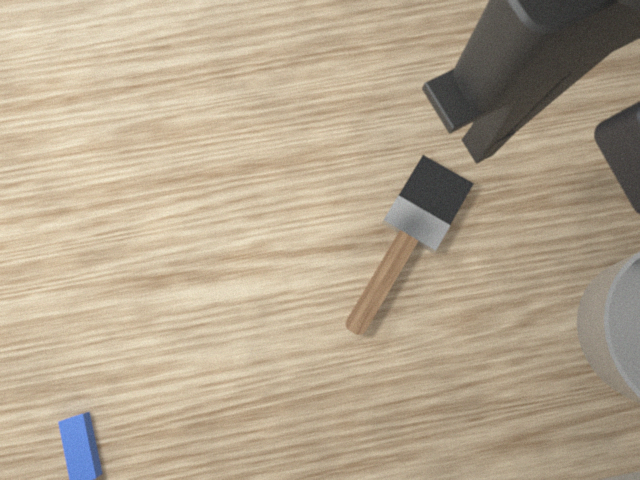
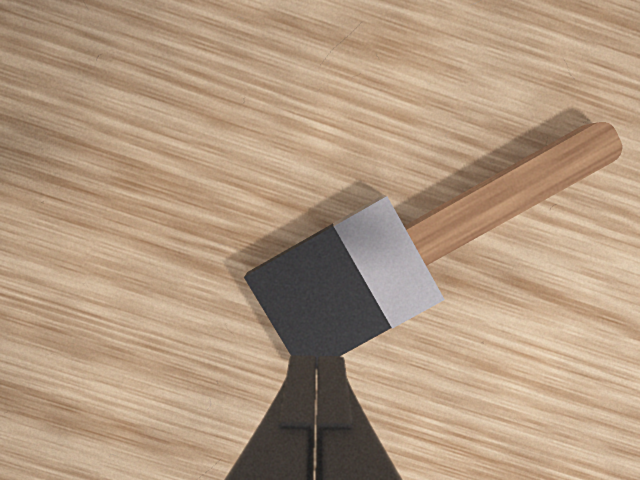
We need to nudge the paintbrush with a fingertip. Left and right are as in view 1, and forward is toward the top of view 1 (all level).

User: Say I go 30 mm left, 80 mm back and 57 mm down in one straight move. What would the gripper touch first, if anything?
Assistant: Nothing
